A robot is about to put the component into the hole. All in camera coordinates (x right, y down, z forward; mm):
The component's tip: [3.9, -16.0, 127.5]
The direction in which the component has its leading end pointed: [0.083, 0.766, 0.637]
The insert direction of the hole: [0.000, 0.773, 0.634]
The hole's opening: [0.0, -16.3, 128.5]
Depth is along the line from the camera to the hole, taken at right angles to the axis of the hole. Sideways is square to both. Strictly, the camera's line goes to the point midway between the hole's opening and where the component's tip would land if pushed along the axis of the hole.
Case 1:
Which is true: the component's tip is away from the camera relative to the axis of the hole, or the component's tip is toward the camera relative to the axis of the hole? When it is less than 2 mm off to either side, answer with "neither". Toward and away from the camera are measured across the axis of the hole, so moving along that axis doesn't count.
neither
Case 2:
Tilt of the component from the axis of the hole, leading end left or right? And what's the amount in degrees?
5 degrees right
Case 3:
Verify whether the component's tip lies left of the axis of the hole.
no
